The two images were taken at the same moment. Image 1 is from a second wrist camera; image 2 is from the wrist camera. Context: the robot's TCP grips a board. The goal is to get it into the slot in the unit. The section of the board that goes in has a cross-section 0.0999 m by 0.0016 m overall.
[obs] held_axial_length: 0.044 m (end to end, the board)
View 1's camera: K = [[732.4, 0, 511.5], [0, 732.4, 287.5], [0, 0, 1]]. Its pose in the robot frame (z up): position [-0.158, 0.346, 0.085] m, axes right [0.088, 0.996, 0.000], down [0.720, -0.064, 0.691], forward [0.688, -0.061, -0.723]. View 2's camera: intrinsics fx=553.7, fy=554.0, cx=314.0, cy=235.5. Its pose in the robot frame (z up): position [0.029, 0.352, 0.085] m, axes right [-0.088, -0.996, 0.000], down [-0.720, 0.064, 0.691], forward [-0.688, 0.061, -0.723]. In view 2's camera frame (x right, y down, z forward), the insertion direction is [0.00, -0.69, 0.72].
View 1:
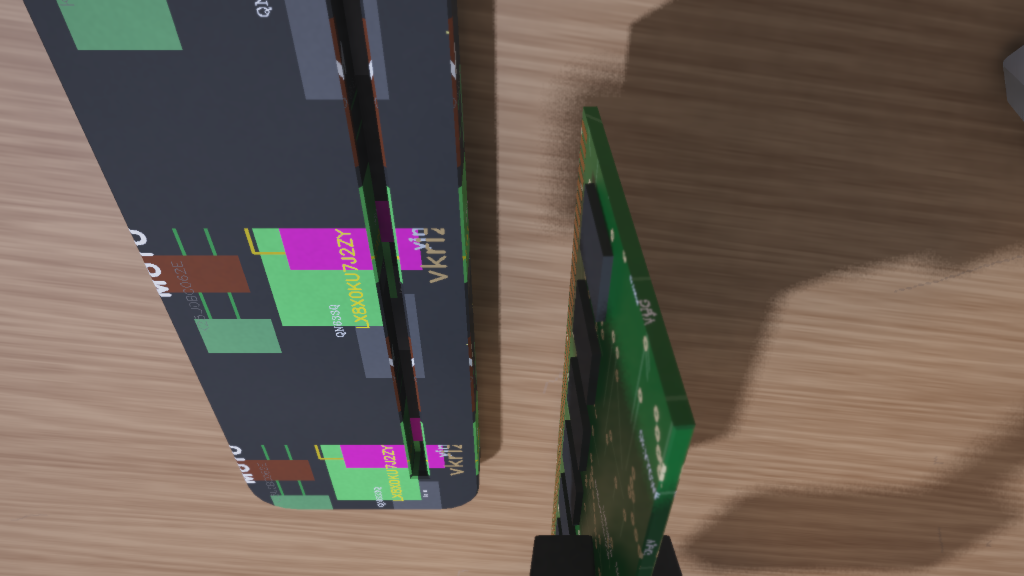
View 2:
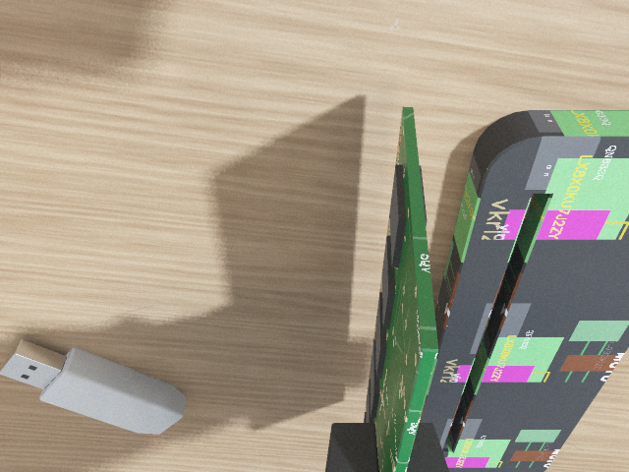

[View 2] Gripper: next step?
Swing the board's rear end 4° to the right, pivoting on its leading end. Move the board 2.04 cm to the right and 2.59 cm away from the viewer. Then guide it straight in.
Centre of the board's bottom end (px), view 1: (566, 385)
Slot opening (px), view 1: (389, 285)
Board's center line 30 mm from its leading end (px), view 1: (596, 565)
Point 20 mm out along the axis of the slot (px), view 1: (370, 397)
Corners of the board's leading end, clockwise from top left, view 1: (581, 126), (595, 125), (558, 530), (551, 531)
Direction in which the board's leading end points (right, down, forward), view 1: [-0.07, -0.69, 0.72]
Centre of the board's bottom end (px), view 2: (380, 313)
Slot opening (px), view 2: (482, 358)
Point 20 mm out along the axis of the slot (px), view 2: (502, 437)
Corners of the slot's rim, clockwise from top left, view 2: (531, 200), (548, 200), (453, 451), (443, 451)
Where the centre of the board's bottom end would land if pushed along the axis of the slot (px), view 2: (379, 305)
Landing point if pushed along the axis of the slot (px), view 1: (566, 374)
